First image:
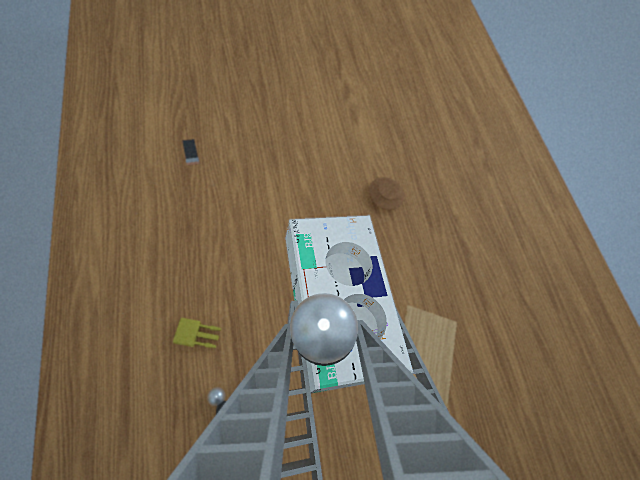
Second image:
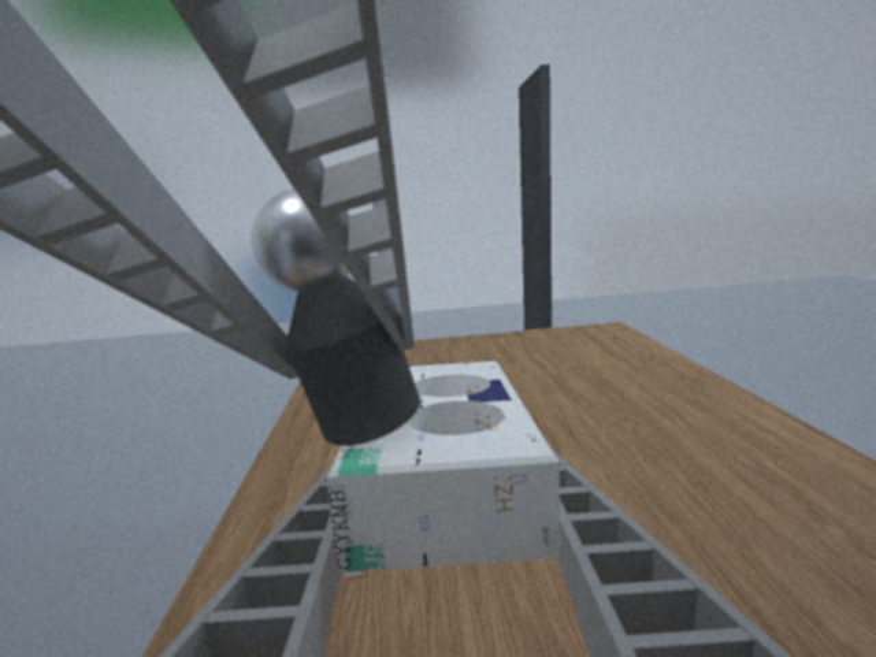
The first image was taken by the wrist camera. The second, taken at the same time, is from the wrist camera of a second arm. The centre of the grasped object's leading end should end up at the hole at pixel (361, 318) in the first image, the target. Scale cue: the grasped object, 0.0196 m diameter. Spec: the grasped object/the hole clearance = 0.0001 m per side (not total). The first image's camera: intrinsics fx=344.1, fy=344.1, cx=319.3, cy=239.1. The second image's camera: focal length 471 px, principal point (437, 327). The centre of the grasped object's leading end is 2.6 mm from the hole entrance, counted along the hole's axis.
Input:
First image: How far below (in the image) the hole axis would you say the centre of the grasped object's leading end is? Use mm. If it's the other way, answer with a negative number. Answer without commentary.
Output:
7
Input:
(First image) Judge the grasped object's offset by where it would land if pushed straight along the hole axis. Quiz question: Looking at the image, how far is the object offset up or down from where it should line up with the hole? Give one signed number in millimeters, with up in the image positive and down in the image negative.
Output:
-7 mm
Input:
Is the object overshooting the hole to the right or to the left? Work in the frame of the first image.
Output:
left
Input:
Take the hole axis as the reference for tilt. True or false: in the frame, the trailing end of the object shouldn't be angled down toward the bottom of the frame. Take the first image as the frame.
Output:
True
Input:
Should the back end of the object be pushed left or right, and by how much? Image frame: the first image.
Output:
Right, 11.4°
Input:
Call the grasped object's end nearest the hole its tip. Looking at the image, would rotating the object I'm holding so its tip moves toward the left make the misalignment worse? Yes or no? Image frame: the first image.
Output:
No
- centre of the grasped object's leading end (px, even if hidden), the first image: (324, 335)
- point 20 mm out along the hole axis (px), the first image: (379, 301)
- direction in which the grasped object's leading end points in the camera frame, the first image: [0.02, 0.32, 0.95]
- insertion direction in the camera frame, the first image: [-0.19, 0.48, 0.86]
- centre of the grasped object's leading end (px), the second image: (372, 417)
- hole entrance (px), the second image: (455, 416)
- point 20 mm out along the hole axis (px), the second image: (450, 319)
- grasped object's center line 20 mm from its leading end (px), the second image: (336, 321)
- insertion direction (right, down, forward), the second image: [0.06, 0.99, 0.16]
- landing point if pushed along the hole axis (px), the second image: (373, 430)
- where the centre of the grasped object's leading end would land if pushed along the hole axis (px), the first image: (323, 336)
